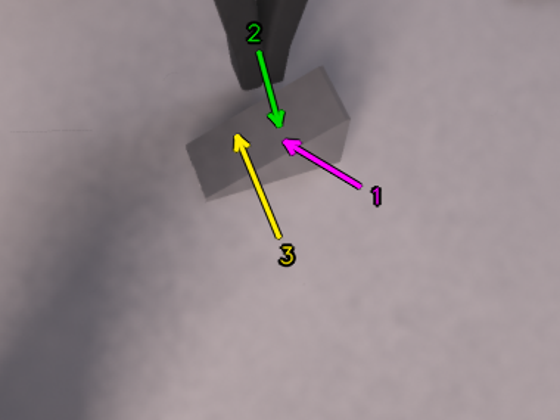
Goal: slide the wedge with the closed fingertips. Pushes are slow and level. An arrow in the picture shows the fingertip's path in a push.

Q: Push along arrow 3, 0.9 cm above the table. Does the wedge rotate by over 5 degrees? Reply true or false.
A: true
